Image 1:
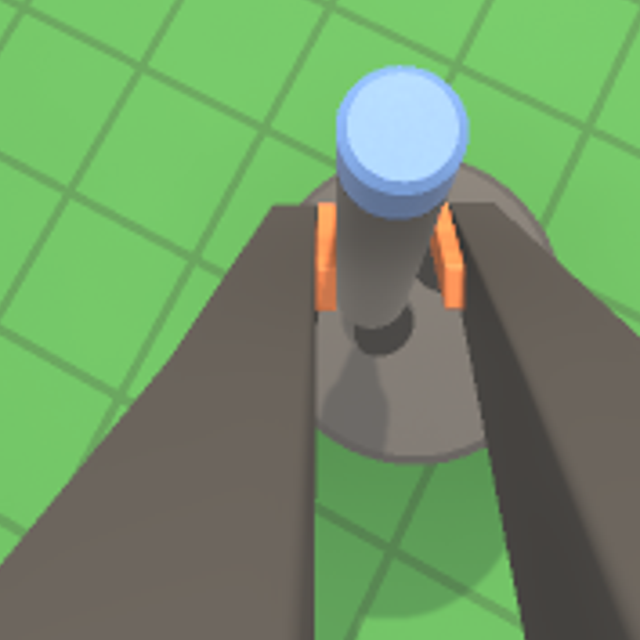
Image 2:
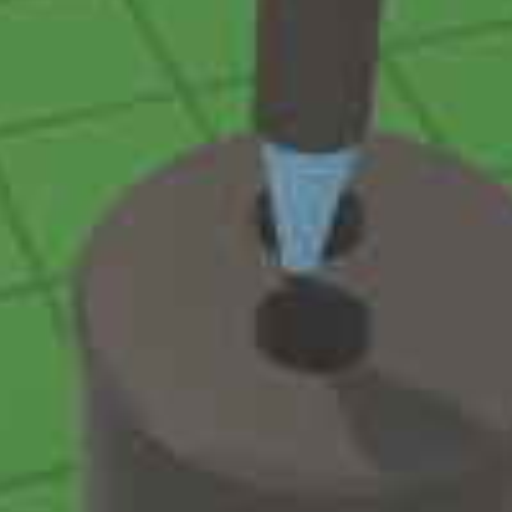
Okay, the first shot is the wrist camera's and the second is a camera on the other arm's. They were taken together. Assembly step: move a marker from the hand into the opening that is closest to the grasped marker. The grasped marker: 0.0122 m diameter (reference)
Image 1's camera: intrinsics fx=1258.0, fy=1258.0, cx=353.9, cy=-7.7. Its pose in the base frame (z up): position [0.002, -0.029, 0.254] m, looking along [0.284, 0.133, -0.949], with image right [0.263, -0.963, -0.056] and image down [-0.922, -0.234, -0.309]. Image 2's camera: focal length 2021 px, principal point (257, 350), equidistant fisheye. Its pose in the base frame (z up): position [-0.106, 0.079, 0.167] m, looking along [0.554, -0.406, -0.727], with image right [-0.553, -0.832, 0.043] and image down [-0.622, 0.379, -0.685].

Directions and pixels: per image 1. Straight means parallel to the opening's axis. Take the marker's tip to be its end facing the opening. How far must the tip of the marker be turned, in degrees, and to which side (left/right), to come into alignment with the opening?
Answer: 4 degrees, right
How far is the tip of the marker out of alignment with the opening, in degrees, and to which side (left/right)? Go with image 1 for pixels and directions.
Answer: 4 degrees, left
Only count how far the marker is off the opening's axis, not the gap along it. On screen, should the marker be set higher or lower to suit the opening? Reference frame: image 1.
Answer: lower
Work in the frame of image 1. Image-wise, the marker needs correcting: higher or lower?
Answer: Lower
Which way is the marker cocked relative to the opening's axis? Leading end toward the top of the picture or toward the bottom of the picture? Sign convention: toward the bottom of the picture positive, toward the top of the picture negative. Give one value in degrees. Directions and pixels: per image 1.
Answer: +3
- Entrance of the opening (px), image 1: (378, 318)
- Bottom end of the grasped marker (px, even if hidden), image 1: (367, 310)
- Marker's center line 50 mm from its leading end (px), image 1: (376, 267)
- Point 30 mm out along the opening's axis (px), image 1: (371, 306)
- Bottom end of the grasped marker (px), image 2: (296, 307)
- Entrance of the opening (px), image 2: (313, 327)
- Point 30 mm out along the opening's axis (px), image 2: (332, 116)
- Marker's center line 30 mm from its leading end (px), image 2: (314, 74)
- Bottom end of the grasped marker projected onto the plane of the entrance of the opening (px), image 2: (294, 330)
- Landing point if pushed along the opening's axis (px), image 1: (368, 311)
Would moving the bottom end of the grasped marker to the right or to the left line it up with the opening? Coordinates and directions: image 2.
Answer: Right
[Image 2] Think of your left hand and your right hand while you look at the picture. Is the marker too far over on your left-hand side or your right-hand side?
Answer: It's too far over on the left-hand side.
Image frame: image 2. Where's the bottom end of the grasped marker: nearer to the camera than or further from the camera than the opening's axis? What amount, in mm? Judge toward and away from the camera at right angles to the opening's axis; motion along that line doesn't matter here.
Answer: Nearer, 0.7 mm
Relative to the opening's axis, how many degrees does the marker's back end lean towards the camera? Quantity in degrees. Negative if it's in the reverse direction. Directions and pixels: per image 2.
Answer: -5
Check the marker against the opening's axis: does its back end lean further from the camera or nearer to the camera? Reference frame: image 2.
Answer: Further
